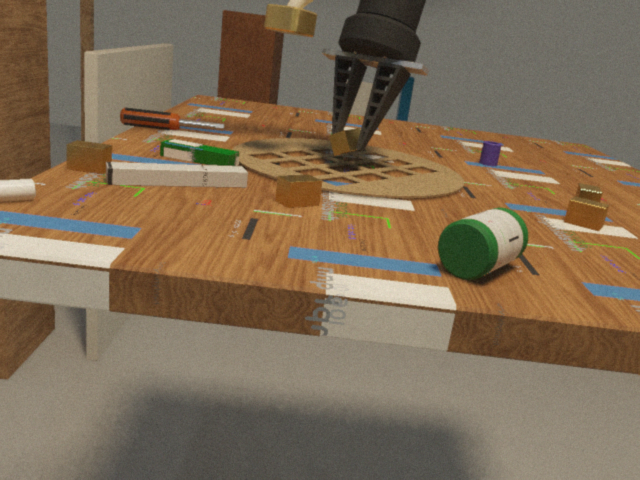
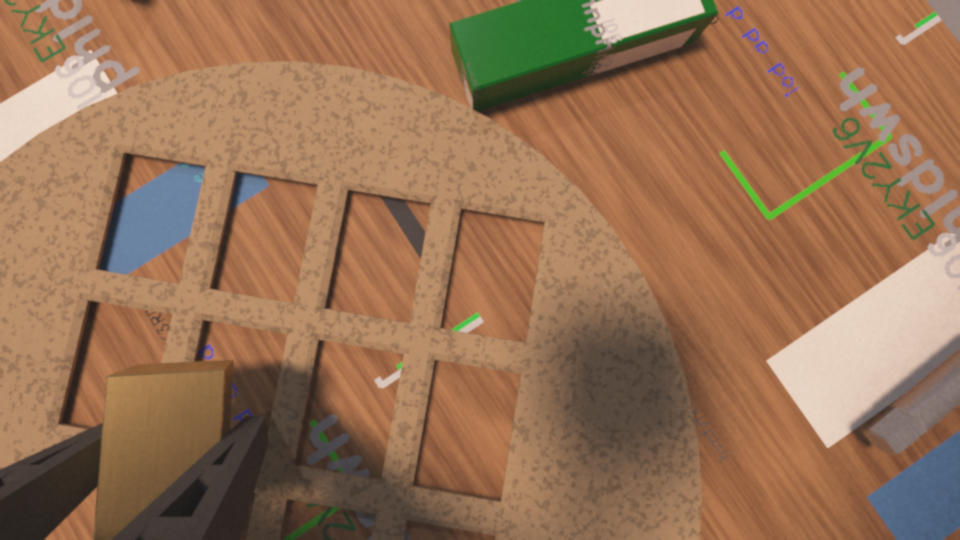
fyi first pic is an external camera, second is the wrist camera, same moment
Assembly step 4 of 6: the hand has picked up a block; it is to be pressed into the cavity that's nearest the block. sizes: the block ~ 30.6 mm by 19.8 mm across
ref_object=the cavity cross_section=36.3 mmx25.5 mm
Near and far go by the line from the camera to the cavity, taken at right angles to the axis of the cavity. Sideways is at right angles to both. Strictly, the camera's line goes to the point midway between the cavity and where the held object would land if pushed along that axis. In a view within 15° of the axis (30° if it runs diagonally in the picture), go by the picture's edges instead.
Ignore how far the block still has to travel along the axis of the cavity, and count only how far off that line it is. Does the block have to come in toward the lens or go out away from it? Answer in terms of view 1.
in
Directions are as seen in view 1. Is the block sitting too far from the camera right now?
Yes
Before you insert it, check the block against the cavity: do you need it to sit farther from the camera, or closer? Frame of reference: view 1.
Closer
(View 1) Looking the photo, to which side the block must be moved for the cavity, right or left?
Left
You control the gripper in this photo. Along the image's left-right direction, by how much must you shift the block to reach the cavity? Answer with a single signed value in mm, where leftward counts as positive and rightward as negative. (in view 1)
+4 mm
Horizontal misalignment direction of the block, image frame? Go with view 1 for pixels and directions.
right
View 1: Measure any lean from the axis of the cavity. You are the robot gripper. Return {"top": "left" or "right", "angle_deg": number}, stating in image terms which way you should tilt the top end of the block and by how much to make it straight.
{"top": "right", "angle_deg": 23}
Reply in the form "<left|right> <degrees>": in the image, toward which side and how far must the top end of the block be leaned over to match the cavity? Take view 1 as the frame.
right 23
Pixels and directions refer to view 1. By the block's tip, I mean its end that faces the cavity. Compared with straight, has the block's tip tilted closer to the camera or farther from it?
Closer to the camera.
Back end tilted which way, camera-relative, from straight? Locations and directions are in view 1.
Away from the camera.
